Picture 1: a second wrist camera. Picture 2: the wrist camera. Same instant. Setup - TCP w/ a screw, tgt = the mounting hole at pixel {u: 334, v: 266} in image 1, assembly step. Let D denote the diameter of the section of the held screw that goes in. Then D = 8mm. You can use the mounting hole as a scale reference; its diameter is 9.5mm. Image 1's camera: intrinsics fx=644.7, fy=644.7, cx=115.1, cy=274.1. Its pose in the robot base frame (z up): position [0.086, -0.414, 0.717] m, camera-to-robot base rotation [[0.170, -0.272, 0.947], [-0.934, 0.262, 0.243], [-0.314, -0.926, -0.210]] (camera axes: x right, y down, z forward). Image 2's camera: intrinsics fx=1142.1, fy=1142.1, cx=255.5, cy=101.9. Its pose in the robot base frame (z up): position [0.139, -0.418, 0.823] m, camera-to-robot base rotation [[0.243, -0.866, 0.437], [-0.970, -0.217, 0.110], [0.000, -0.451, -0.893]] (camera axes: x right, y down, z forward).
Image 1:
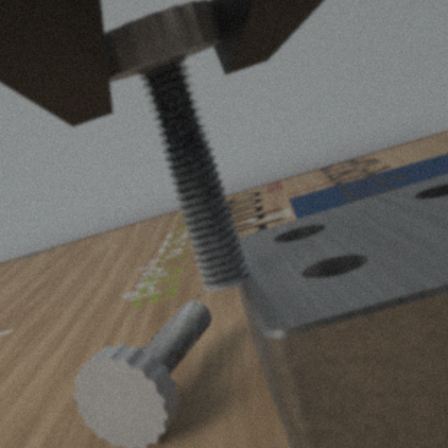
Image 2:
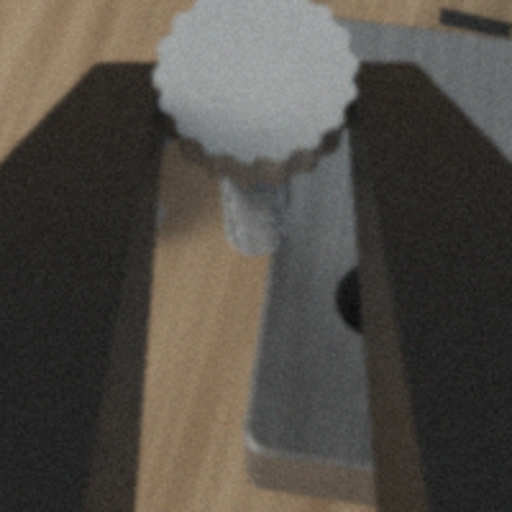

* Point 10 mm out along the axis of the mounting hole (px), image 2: (382, 273)
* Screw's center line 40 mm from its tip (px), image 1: (153, 36)
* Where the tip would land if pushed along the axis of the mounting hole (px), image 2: (256, 228)

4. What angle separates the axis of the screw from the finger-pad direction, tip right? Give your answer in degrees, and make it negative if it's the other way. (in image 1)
0
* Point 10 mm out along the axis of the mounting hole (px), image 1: (317, 202)
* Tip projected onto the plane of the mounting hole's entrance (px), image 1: (227, 283)
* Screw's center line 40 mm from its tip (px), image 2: (256, 78)
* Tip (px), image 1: (227, 283)
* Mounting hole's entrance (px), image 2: (374, 299)

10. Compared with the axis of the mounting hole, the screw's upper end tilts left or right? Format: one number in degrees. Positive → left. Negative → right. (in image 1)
0

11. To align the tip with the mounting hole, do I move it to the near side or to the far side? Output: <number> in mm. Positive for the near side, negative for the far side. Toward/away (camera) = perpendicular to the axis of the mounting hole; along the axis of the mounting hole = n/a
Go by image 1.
5.6

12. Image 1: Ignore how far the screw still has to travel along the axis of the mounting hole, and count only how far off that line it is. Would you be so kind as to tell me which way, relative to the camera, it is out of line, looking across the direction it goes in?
Away from the camera
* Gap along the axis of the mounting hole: 0.2 mm
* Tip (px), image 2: (256, 227)

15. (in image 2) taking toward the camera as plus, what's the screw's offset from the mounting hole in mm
-6.9 mm

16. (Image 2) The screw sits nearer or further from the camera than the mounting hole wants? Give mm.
Further, 6.9 mm.
